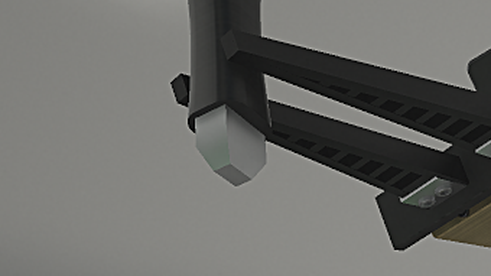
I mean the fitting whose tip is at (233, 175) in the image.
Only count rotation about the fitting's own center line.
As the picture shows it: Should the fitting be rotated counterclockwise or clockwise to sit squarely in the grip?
counterclockwise
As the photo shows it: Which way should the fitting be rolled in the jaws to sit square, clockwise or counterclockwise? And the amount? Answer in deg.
13° counterclockwise
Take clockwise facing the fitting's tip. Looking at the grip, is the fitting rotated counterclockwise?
no
